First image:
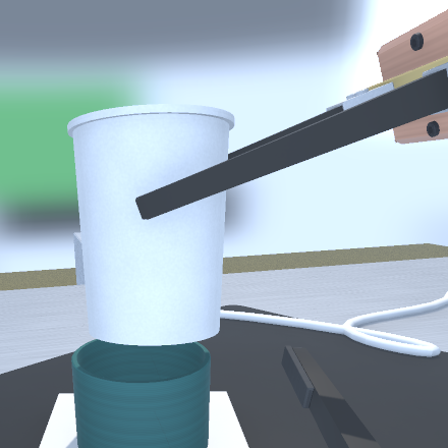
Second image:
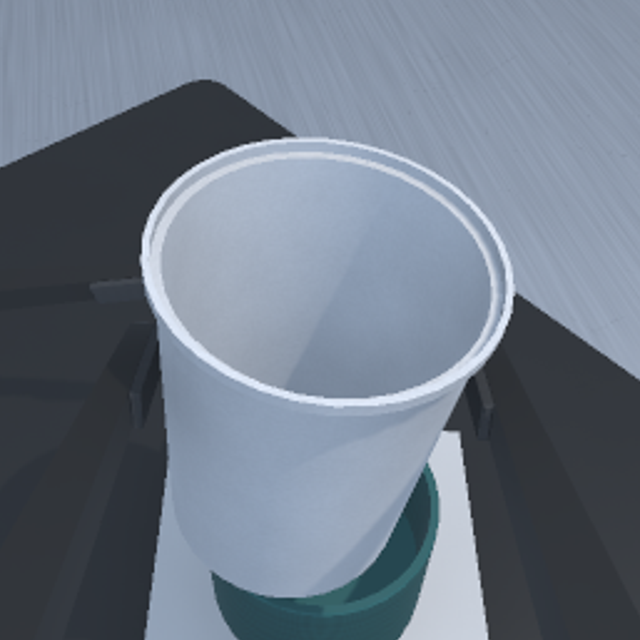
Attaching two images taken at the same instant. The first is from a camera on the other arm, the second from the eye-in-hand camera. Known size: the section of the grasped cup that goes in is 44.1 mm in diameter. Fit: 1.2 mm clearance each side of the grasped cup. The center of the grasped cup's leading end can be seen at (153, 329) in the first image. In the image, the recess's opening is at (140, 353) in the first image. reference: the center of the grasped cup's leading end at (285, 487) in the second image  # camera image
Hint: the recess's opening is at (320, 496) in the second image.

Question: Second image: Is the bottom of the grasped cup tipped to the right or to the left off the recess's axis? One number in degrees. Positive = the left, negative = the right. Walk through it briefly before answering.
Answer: Bottom at (285, 487)
50 mm back along its center line: (316, 323)
If it were straight, that would be at (283, 322)
The difference has a component of 32.8 px to the right
At about 6.6 px/mm, that's 32.8 / 6.6 = 5.0 mm
Its upper end leans asin(5.0 / 50) = 6° that way, so its bottom points to the left
So: 6
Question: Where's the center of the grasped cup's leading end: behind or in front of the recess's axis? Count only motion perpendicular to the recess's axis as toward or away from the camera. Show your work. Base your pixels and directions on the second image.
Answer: The second image: bottom at (285, 487), recess at (320, 496)
The first image: bottom at (153, 329), recess at (140, 353)
Let g be the gap along the axis, d the offset away from the second image's camera, and s the offset to the right in the second image
s ≈ -7.1 mm
In the second image it looks 1.2 mm out along the axis: 0.48 g + 0.88 d + 0.04 s = 1.2
In the first image it looks 8.4 mm out along the axis: 0.93 g + 0.01 d + 0.37 s = 8.4
Solving: g = 11.9 mm, d = -4.8 mm
So: In front
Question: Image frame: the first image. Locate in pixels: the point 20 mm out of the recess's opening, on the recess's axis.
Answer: (139, 300)
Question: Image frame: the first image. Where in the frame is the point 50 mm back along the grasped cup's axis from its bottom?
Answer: (150, 176)
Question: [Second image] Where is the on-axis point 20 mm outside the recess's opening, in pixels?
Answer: (322, 445)
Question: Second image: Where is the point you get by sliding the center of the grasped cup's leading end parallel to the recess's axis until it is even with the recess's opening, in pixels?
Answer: (285, 516)
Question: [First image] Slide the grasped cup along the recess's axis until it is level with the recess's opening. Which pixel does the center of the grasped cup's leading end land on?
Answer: (153, 361)
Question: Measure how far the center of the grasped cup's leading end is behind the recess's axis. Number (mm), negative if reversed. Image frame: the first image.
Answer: -7.1
